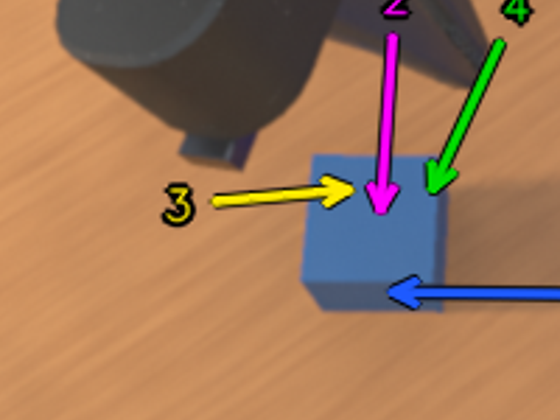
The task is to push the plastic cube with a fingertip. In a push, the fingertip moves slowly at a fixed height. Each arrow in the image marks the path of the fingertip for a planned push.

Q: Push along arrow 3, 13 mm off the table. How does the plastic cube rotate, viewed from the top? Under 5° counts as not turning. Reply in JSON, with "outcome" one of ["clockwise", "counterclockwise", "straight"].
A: {"outcome": "clockwise"}
